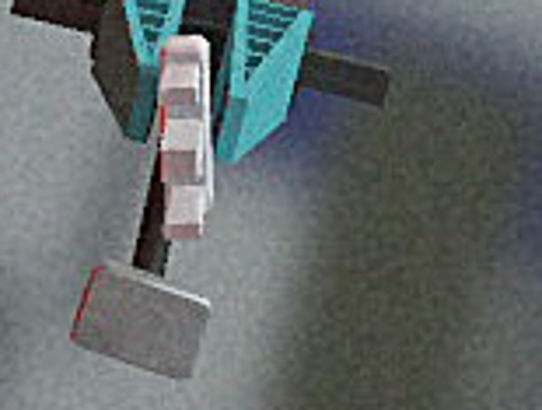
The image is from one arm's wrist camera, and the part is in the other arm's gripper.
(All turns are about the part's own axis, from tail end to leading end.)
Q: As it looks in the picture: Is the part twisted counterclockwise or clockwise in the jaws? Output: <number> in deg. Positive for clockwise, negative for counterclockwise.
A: -15.9

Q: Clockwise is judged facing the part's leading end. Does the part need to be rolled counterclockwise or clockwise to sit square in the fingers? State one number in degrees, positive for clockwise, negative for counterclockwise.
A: 15.9

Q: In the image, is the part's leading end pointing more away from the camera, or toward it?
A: toward

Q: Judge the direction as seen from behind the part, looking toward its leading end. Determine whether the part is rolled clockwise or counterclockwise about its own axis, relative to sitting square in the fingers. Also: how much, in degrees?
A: 15.9 degrees clockwise

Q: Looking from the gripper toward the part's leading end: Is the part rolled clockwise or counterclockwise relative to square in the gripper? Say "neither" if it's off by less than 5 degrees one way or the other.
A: clockwise
